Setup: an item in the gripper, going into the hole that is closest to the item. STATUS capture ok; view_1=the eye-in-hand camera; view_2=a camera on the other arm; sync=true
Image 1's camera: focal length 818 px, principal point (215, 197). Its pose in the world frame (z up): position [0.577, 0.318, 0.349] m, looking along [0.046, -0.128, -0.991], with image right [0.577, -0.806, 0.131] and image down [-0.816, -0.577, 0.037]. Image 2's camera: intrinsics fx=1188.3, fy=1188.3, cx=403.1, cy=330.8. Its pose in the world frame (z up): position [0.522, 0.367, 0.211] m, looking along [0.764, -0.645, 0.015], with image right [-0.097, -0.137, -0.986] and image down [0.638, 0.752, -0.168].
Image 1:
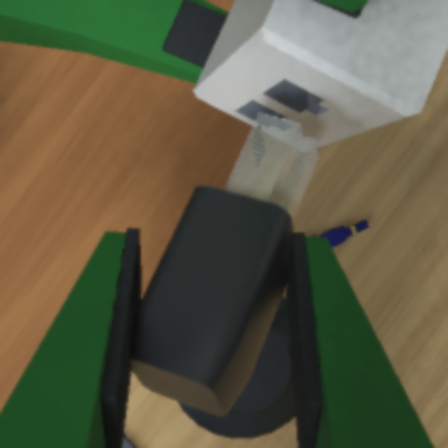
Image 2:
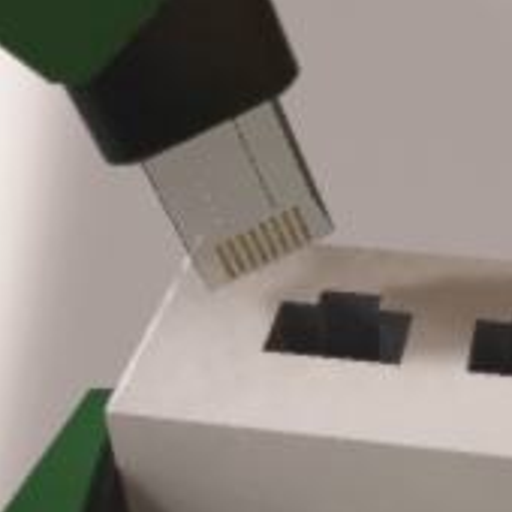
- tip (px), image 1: (283, 139)
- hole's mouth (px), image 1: (292, 96)
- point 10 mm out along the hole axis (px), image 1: (267, 151)
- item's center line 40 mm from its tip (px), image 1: (180, 378)
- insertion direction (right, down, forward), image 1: [0.41, -0.90, 0.15]
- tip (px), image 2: (263, 245)
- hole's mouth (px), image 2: (339, 331)
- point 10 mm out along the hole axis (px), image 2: (333, 239)
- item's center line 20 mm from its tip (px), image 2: (163, 39)
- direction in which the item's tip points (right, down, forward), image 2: [0.30, 0.73, 0.61]
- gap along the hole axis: 8.6 mm
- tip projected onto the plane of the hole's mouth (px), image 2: (271, 324)
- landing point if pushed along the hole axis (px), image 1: (305, 89)
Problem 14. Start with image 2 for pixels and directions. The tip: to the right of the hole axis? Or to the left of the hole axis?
left
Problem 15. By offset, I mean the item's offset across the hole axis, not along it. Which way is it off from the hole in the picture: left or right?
Left
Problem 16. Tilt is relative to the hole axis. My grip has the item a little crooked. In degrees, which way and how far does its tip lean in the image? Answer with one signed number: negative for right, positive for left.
-17°
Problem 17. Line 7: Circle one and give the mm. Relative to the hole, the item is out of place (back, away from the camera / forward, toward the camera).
Back, away from the camera, 1.8 mm
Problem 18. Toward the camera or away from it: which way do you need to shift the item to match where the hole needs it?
Toward
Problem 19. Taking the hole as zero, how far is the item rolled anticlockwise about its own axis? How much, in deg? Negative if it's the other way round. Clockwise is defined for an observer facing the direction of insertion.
32
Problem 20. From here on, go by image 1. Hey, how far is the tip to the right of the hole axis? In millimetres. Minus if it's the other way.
1.5
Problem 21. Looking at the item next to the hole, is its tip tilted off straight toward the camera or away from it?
Its tip is tilted off away from the camera.
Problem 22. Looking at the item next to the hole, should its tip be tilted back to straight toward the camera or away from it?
Its tip should be tilted back toward the camera.
